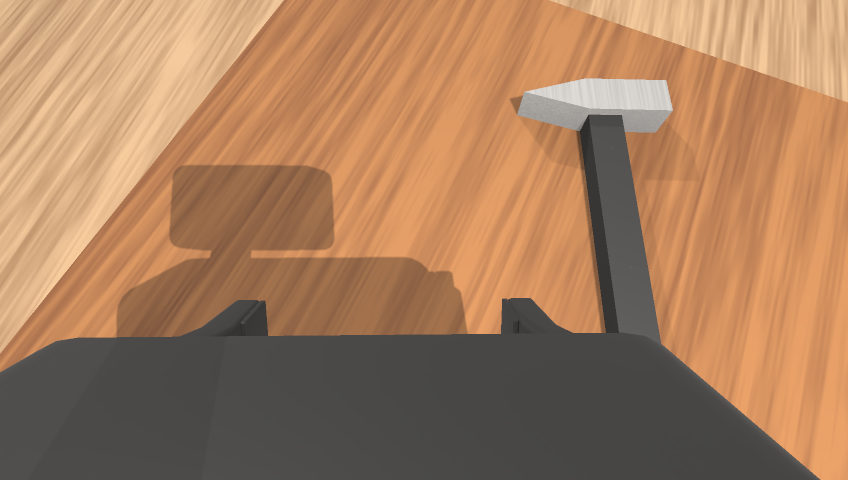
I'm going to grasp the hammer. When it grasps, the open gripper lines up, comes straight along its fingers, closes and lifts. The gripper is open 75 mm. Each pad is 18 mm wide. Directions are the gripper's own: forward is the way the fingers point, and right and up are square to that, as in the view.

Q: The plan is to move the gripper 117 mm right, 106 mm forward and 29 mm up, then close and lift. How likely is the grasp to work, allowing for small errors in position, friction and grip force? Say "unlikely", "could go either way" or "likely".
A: likely

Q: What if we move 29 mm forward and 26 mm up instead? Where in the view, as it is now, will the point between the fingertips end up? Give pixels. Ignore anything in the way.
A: [388, 229]

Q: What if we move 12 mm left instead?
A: [348, 325]
